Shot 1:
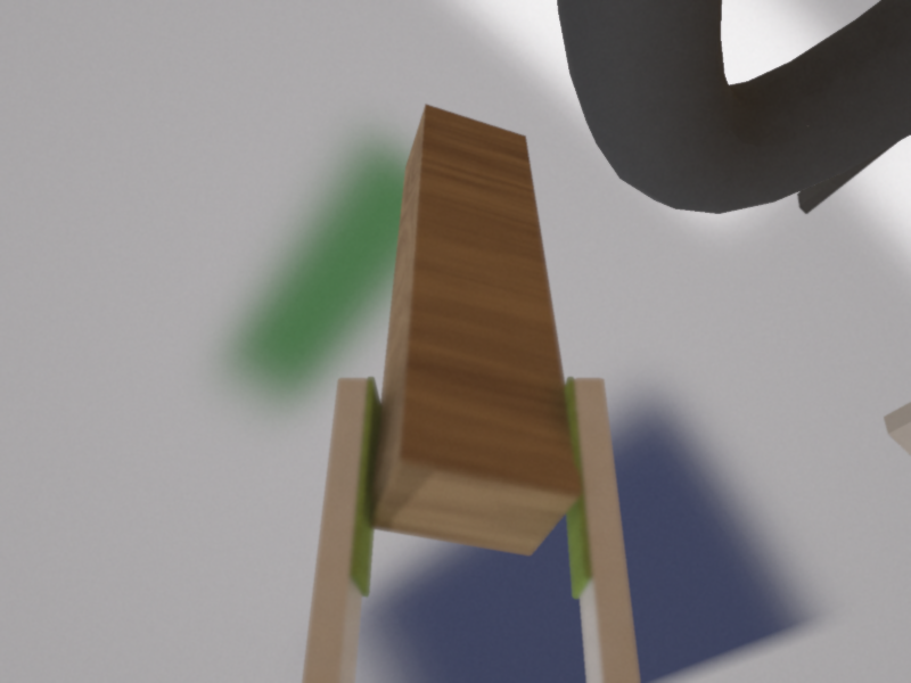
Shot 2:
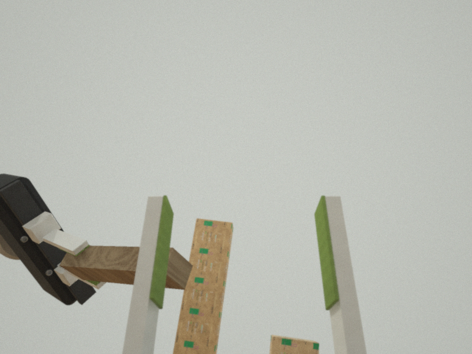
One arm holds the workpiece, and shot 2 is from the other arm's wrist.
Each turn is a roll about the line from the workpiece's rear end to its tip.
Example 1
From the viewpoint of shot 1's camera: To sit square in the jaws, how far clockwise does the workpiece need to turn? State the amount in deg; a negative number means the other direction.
-19.4
